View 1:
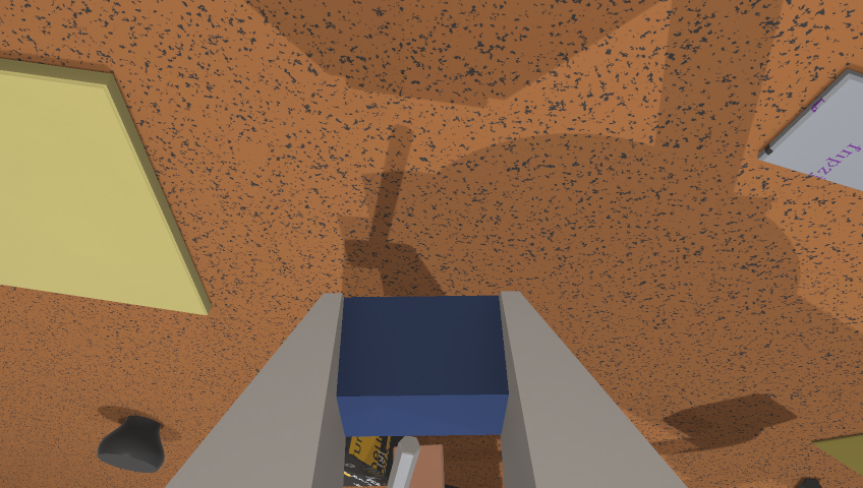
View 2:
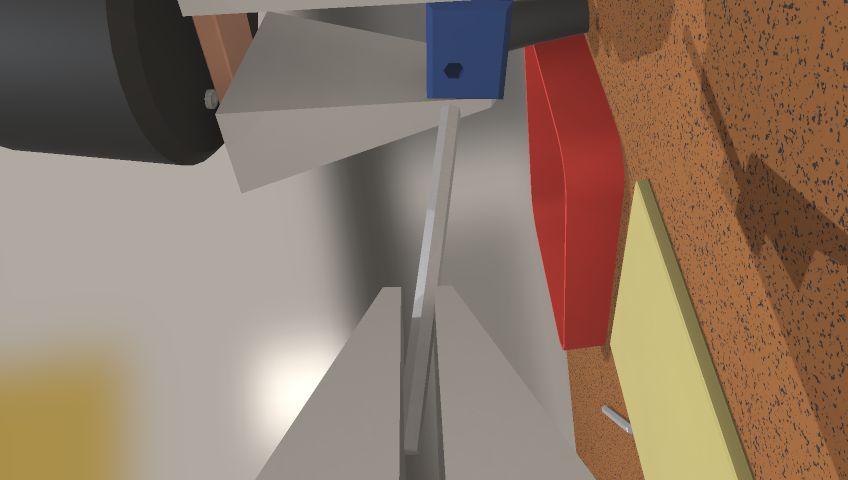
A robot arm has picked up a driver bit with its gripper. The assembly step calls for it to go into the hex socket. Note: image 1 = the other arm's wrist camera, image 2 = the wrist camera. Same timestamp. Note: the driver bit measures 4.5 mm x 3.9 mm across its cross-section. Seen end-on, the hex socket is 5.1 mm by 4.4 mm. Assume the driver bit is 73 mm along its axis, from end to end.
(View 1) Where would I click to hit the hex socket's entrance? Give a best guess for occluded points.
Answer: [400, 404]
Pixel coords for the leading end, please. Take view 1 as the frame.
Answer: [409, 444]
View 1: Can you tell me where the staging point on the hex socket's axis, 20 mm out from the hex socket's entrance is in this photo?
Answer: [403, 450]
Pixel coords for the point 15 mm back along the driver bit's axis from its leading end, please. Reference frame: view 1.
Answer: [399, 479]
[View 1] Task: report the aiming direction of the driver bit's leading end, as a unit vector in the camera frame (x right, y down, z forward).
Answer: [0.16, -0.70, -0.70]
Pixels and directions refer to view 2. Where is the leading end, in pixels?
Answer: [451, 110]
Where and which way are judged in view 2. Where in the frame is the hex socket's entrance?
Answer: [454, 70]
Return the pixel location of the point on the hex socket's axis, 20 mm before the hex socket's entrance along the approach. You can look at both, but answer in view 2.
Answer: [453, 128]
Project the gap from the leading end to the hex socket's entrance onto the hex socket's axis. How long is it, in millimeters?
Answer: 15.7 mm
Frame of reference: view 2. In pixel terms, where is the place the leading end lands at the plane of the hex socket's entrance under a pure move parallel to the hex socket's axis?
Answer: [451, 66]
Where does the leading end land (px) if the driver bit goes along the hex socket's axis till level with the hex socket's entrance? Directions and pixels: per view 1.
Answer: [408, 407]
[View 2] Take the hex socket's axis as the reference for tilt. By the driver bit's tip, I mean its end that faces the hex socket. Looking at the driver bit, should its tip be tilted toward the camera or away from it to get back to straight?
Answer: away
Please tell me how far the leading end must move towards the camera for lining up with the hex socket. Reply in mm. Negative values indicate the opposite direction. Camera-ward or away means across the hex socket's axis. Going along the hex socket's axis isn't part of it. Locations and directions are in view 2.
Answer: -1.3
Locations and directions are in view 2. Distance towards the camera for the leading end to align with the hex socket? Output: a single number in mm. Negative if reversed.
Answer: -1.3
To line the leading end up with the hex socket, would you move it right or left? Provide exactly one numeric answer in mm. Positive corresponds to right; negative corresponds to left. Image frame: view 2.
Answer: 0.6
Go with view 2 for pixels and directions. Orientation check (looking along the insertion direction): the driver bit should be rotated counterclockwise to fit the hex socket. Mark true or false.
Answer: True
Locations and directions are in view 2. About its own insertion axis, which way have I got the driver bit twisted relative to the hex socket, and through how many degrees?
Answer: Clockwise, through 20 degrees.
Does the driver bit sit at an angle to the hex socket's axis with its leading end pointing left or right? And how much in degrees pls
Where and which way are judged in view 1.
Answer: Right, 10°
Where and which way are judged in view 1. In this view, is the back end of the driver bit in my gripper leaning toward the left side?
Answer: Yes
